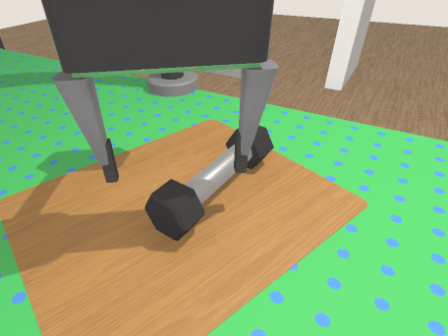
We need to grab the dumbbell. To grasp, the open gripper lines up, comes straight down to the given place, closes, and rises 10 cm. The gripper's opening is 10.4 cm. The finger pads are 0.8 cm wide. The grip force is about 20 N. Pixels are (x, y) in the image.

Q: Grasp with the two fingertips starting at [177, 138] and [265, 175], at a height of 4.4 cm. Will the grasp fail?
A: Yes
